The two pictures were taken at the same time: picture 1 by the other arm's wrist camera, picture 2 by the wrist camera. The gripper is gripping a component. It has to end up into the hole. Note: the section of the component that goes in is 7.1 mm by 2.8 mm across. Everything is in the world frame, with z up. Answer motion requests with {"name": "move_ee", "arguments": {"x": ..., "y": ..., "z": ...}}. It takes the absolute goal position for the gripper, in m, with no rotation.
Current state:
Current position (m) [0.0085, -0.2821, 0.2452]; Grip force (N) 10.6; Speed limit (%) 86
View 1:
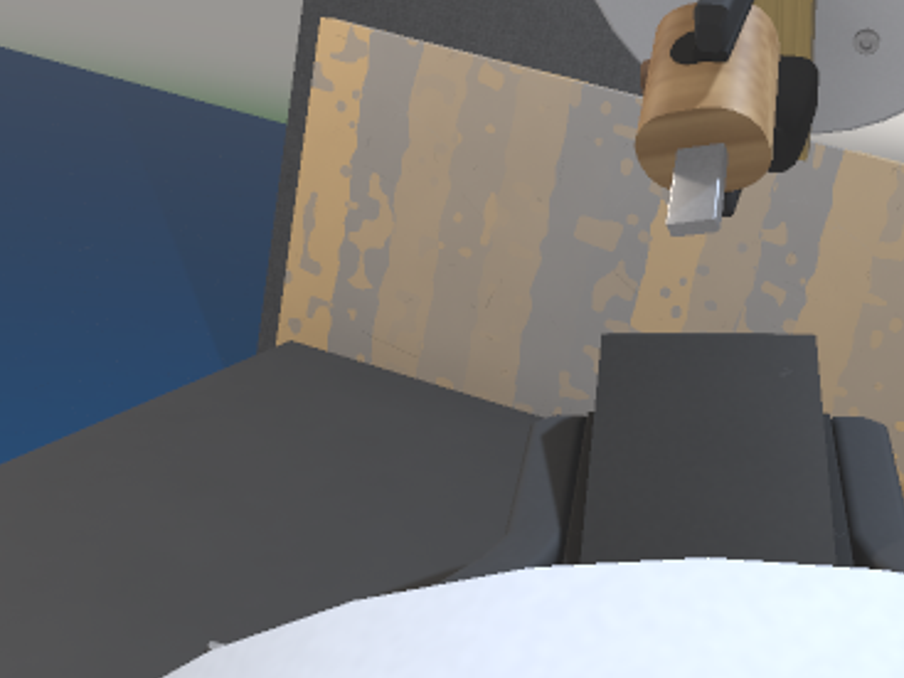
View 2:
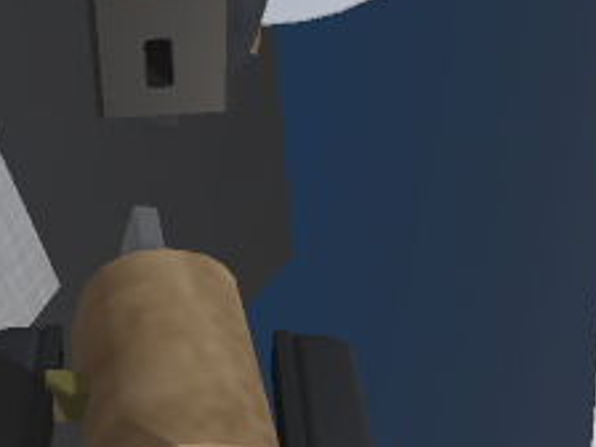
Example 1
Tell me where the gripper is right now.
[0.0085, -0.2821, 0.2452]

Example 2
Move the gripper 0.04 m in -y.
{"name": "move_ee", "arguments": {"x": 0.0085, "y": -0.3221, "z": 0.2452}}

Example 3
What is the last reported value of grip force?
10.6 N
